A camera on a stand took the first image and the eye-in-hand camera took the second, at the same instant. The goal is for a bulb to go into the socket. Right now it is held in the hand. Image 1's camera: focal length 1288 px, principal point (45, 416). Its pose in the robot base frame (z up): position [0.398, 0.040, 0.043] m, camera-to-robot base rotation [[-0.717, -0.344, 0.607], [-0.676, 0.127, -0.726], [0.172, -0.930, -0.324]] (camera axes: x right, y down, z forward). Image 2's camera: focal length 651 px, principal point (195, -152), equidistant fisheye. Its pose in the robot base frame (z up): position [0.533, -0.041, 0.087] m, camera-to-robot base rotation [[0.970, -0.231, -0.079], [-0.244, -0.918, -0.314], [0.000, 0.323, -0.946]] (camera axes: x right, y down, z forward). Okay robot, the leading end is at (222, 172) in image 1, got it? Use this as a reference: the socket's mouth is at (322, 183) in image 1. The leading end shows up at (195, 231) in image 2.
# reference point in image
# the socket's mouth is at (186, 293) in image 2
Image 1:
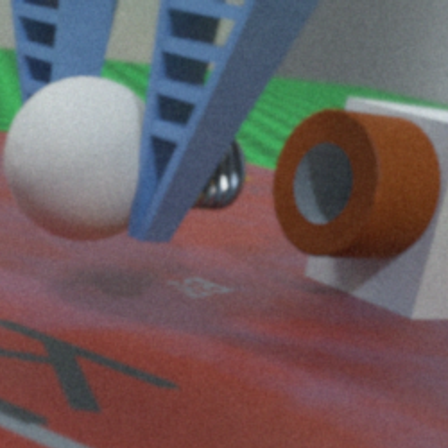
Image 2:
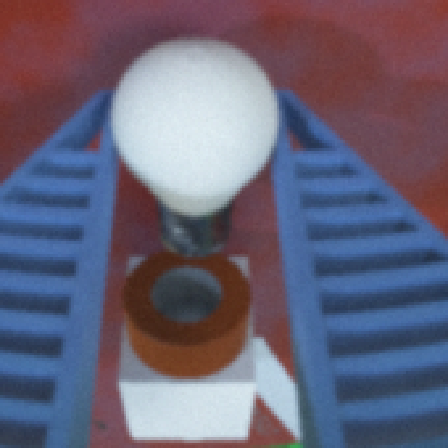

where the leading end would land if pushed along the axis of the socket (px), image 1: (316, 180)
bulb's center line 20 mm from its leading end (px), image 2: (195, 148)
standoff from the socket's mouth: 20 mm
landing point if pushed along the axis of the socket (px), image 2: (195, 294)
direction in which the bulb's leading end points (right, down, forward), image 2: [0.00, 0.95, 0.32]
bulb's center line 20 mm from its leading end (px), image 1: (118, 163)
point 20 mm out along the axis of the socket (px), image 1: (230, 175)
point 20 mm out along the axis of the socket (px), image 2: (185, 231)
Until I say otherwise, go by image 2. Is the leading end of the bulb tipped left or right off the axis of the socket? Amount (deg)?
0.3° left
